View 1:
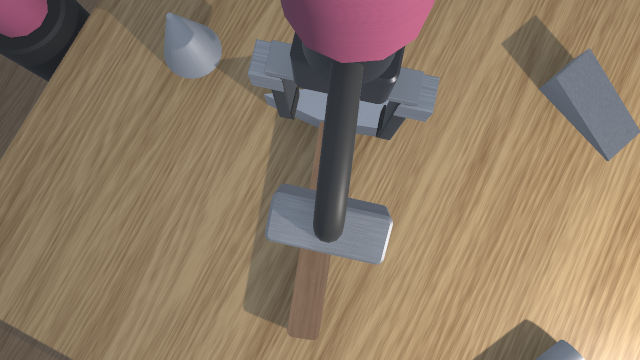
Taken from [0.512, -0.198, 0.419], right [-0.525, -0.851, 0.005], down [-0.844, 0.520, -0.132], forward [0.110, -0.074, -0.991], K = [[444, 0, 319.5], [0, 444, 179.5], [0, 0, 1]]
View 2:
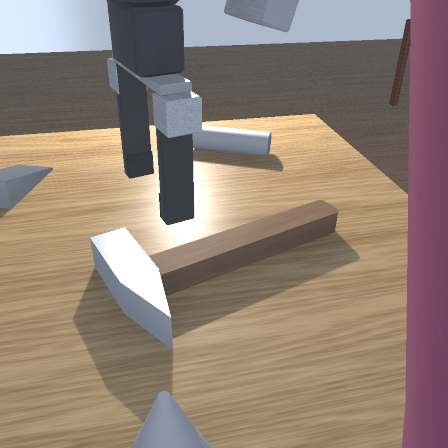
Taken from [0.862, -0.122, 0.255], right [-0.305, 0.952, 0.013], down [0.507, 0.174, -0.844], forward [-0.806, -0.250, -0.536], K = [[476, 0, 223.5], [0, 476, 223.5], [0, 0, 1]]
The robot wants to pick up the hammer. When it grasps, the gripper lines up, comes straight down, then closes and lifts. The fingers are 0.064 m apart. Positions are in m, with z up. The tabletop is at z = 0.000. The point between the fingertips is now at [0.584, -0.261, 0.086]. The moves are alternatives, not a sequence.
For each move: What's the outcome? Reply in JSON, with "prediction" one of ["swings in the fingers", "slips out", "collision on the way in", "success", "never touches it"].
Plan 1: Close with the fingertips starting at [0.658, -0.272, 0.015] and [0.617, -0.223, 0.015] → {"prediction": "swings in the fingers"}
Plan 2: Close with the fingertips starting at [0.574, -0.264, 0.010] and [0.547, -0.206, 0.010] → {"prediction": "collision on the way in"}
